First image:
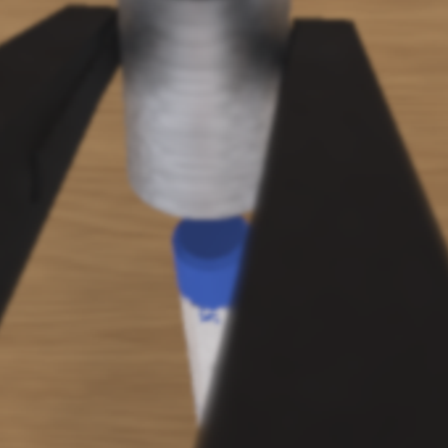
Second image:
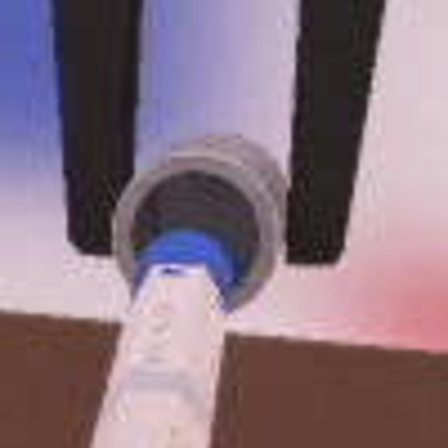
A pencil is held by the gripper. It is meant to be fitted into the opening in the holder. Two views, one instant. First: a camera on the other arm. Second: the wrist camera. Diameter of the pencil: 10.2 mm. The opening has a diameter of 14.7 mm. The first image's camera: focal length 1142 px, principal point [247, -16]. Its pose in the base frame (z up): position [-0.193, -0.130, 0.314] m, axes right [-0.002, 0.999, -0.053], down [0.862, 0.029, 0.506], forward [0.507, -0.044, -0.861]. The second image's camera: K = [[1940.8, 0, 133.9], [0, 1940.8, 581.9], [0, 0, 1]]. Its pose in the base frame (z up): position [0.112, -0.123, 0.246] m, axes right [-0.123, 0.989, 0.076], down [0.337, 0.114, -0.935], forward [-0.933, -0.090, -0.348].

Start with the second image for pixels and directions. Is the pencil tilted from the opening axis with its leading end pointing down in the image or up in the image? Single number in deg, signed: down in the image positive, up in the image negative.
-12
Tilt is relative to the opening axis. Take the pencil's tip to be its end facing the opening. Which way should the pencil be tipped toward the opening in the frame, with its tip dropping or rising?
dropping
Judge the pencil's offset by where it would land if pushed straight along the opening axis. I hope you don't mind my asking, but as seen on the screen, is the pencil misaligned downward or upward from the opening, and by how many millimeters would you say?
Downward, 2.4 mm
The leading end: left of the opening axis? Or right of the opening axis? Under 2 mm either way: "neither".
neither
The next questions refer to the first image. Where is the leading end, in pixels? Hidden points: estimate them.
[211, 233]
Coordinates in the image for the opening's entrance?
[207, 169]
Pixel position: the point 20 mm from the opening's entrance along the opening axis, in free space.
[208, 296]
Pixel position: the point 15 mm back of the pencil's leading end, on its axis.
[218, 303]
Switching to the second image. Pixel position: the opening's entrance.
[195, 237]
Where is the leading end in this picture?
[185, 273]
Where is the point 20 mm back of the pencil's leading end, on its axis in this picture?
[170, 343]
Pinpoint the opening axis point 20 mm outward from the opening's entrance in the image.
[177, 261]
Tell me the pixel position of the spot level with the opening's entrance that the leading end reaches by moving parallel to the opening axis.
[194, 258]
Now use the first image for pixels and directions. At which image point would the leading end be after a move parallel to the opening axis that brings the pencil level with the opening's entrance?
[210, 157]
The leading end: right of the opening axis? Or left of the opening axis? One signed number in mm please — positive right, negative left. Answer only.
0.4
